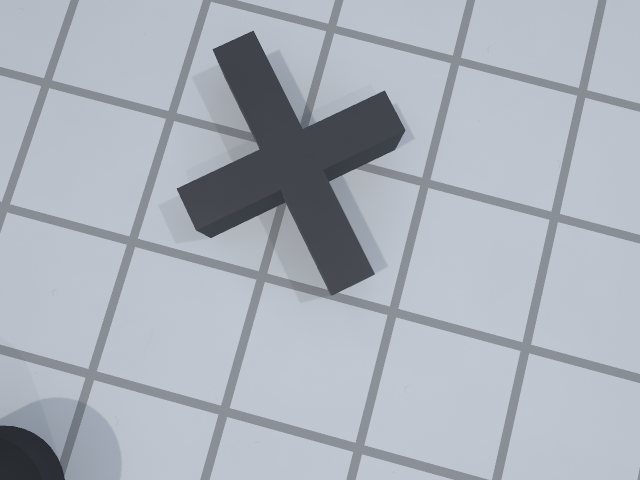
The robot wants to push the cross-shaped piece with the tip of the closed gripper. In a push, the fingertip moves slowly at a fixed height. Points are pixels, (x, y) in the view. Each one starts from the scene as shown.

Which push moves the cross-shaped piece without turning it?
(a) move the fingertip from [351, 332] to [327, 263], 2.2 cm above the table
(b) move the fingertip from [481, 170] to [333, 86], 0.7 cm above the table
(a)

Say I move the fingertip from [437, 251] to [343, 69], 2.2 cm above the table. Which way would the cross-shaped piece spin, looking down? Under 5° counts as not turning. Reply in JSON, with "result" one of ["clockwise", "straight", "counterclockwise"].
{"result": "counterclockwise"}

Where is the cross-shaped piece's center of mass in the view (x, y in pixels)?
[293, 167]

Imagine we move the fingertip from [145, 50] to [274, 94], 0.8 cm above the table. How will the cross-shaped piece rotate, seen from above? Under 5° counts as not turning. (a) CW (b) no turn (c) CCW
a

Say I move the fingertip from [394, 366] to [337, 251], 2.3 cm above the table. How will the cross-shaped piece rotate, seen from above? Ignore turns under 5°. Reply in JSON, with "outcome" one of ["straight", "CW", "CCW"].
{"outcome": "straight"}

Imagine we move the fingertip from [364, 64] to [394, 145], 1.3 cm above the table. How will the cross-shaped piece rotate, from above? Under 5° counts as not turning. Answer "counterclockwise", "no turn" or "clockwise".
clockwise

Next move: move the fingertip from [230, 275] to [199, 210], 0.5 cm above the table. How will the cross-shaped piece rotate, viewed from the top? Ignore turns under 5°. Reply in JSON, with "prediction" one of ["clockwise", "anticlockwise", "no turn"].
{"prediction": "clockwise"}

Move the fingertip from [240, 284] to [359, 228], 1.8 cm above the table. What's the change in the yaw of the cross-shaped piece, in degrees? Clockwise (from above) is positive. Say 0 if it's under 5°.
-27

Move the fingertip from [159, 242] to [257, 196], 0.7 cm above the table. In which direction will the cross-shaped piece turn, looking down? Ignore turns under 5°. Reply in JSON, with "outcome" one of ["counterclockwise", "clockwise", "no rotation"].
{"outcome": "no rotation"}
